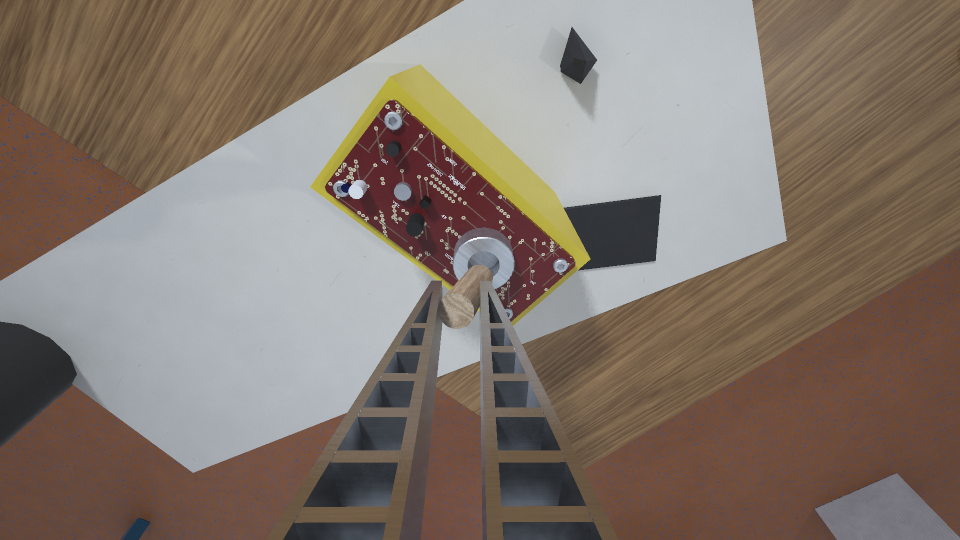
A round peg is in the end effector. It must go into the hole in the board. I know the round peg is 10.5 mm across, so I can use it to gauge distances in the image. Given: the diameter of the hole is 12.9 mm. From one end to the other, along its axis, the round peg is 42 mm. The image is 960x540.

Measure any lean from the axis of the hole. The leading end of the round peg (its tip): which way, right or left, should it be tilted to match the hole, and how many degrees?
Left, 9°
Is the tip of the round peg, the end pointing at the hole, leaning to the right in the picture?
Yes
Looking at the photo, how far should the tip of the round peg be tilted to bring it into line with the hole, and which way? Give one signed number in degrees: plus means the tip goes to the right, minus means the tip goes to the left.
-9°
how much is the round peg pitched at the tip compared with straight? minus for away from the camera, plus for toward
-18°
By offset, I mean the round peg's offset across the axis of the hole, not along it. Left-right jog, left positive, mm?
-2 mm
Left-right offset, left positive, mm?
2 mm
